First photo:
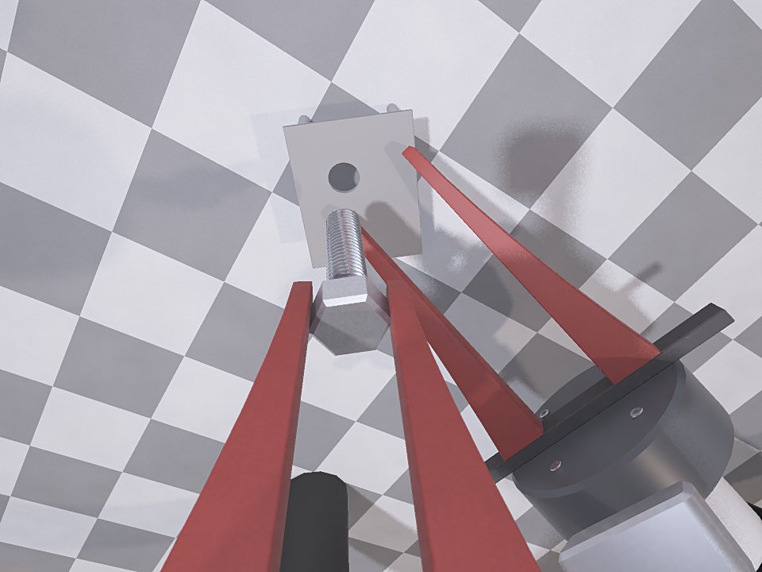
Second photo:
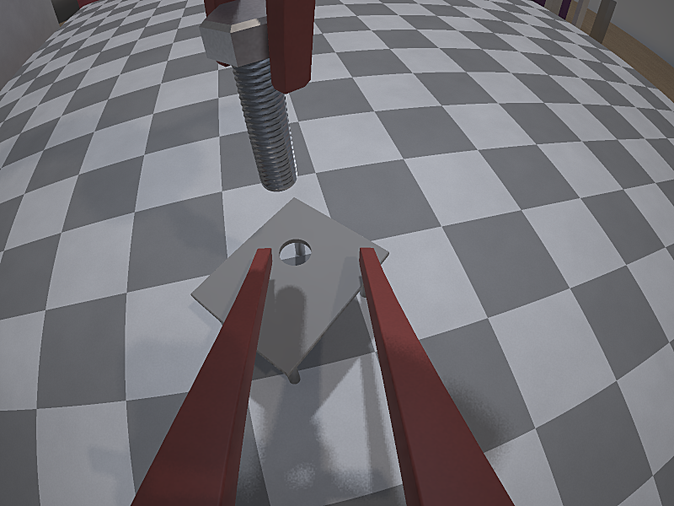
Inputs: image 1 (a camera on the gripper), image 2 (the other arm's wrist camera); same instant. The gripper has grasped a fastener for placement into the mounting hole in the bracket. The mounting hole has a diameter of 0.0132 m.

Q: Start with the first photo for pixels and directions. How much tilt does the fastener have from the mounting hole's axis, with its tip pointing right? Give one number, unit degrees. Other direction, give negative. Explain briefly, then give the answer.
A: Tip at (343, 222)
50 mm back along its center line: (349, 314)
If it were straight, that would be at (345, 303)
The difference has a component of 3.9 px right
At about 3.89 px/mm, that's 3.9 / 3.89 = 1.0 mm
Its back end leans asin(1.0 / 50) = 1° that way, so its tip points left
So: -1
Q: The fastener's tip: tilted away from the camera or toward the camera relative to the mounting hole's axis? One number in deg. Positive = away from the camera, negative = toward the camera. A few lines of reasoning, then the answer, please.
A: If it were straight, the fastener would be seen about 24° from end-on
It's seen about 28° from end-on
Its back end leans 28 - 24 = 4° away from the camera, so its tip points toward the camera
So: -4
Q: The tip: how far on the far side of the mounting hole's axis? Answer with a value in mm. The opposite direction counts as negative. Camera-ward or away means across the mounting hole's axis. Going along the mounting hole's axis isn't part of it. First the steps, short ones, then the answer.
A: The first photo: tip at (343, 222), mounting hole at (344, 178)
The second photo: tip at (279, 178), mounting hole at (295, 252)
Let g be the gap along the axis, d the offset away from the first photo's camera, and s the offset to the right in the first photo
s ≈ -0.9 mm
In the first photo it looks 14.8 mm out along the axis: 0.33 g + 0.95 d + 0.01 s = 14.8
In the second photo it looks 23.6 mm out along the axis: 0.58 g - 0.48 d - 0.66 s = 23.6
Solving: g = 40.8 mm, d = 1.4 mm
So: 1.4
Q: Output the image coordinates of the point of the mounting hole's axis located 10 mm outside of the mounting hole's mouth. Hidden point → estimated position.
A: (344, 186)
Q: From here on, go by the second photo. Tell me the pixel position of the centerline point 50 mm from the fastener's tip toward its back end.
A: (250, 32)
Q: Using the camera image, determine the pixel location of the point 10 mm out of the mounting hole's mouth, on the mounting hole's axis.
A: (293, 236)
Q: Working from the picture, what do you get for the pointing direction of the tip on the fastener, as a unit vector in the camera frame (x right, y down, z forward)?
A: [0.02, 0.52, 0.85]
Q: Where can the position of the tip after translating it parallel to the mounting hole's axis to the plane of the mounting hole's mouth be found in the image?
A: (290, 253)
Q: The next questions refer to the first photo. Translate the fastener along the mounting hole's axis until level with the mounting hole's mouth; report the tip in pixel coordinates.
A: (341, 182)
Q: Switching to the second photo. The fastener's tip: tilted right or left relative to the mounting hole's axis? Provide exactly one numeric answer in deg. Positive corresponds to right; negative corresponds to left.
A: 3
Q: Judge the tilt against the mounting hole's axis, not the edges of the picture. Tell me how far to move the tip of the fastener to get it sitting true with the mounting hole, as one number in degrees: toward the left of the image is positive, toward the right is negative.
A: 3°
